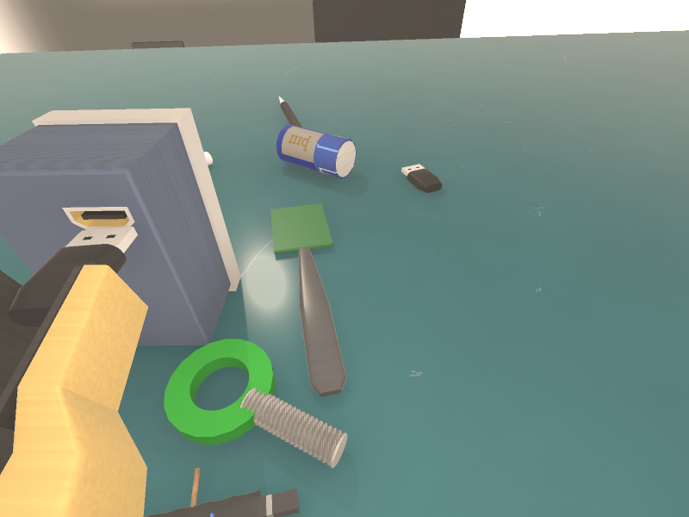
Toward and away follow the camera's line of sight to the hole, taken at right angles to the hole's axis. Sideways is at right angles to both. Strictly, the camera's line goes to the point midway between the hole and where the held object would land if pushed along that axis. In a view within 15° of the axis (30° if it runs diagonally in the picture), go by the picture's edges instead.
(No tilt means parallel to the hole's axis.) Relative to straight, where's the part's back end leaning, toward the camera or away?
It's leaning toward the camera.
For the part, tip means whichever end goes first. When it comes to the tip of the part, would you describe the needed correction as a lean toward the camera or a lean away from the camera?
Toward
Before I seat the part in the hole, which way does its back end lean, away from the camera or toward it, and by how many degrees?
Toward the camera, by 2 degrees.
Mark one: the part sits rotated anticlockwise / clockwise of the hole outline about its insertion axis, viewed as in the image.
anticlockwise
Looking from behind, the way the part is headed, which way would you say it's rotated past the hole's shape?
Counterclockwise.
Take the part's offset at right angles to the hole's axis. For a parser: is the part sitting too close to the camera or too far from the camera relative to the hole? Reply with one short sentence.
It is too far from the camera.
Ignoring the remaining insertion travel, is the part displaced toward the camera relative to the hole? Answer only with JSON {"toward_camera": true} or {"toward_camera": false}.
{"toward_camera": false}
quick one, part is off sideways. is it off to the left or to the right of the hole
to the right
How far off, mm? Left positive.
-4.3 mm
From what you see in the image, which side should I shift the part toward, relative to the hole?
The left
